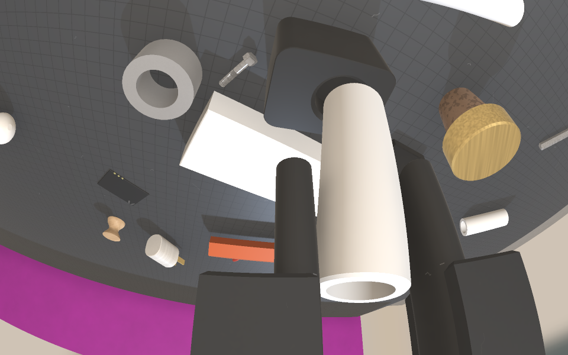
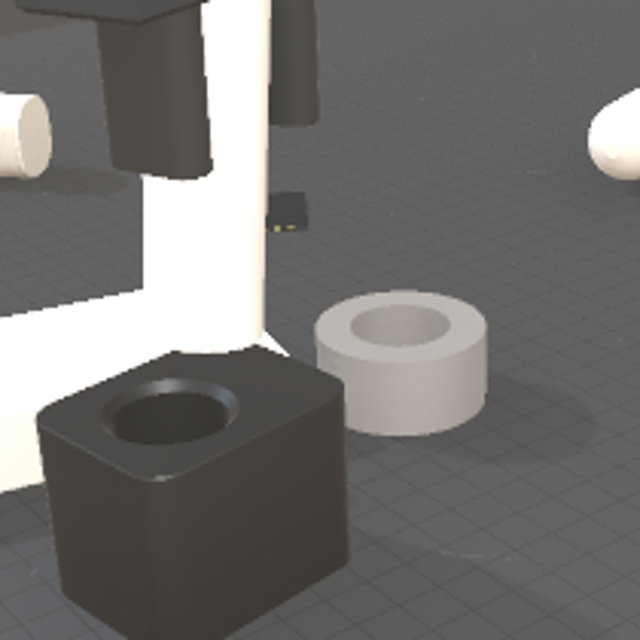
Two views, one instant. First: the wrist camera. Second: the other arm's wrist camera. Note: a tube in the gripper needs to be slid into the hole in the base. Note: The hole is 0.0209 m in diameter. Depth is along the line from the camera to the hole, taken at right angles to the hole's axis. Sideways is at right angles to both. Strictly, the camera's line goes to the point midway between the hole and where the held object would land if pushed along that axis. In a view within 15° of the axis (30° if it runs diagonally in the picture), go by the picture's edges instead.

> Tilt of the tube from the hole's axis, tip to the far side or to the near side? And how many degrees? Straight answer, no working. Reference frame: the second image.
6° to the near side

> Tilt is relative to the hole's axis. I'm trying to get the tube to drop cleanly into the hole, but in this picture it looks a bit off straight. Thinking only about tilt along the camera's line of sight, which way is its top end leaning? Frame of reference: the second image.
Away from the camera

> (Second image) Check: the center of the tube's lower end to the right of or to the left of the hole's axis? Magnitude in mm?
7.0 mm right

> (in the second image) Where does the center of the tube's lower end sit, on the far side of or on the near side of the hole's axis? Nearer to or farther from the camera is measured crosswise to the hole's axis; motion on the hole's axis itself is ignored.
Near side

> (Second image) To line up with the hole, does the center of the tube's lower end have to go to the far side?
Yes
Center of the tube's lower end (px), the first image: [353, 109]
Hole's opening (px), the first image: [341, 101]
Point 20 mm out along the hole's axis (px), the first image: [350, 135]
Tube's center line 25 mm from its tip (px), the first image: [358, 166]
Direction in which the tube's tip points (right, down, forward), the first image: [0.13, -0.77, 0.63]
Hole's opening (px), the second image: [169, 410]
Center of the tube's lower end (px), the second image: [203, 332]
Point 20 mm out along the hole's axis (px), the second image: [159, 305]
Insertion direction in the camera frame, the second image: [0.05, 0.89, 0.45]
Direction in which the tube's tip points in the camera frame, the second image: [-0.03, 0.94, 0.35]
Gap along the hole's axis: 16.9 mm
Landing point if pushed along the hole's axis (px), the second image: [211, 422]
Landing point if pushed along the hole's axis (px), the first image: [344, 82]

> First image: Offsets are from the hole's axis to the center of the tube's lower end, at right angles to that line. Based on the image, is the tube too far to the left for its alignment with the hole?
No

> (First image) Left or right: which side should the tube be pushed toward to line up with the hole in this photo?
left

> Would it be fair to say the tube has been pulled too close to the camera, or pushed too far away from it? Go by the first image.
pulled

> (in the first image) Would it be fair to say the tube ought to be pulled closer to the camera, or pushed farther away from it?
pushed
